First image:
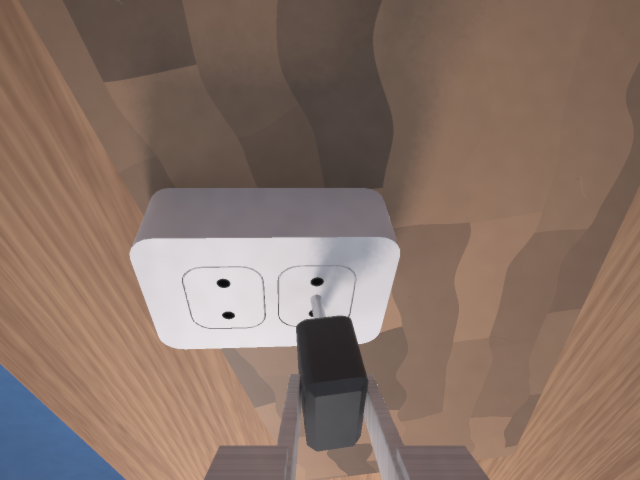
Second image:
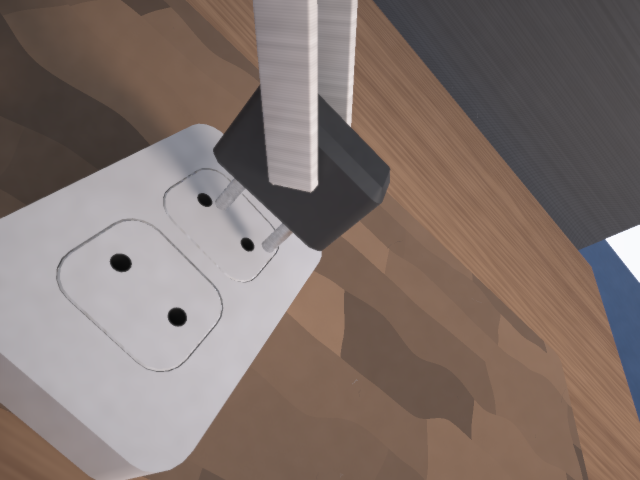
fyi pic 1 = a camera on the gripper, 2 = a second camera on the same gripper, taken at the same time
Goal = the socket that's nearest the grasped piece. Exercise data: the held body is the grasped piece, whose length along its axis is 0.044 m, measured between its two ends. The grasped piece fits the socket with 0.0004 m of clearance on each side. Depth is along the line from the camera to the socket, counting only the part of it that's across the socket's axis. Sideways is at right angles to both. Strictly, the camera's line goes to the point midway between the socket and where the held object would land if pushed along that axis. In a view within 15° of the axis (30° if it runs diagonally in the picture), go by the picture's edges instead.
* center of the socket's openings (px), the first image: [315, 298]
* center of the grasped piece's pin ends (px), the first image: [315, 314]
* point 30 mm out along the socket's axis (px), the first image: [321, 367]
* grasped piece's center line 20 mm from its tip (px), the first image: [324, 357]
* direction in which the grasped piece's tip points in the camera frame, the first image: [-0.14, -0.63, 0.77]
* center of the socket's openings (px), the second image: [226, 222]
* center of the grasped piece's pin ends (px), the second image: [243, 226]
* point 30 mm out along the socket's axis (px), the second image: [282, 168]
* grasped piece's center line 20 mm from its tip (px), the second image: [281, 187]
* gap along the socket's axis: 4.3 mm
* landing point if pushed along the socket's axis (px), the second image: [236, 233]
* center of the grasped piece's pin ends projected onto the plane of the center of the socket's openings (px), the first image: [315, 305]

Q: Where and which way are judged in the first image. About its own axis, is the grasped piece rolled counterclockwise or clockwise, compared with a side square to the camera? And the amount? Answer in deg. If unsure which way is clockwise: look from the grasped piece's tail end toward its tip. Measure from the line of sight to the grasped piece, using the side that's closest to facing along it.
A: 6.9° clockwise

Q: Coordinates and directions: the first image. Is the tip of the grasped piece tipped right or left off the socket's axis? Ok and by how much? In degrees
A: 4.7° left

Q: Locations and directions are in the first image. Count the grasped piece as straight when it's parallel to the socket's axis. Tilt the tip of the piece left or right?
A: Right

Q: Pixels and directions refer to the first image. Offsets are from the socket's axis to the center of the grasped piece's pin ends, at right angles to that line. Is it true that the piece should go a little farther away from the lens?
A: No

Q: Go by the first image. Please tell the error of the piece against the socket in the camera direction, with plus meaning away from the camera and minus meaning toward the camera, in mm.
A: +4.6 mm

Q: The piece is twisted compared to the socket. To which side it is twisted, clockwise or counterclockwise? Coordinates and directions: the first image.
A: Counterclockwise

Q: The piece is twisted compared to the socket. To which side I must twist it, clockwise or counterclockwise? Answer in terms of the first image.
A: Clockwise

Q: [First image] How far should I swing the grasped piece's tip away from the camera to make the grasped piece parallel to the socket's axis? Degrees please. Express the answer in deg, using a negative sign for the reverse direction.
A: -2.7

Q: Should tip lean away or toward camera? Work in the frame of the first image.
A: toward

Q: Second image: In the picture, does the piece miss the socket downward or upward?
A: It misses downward in the picture.
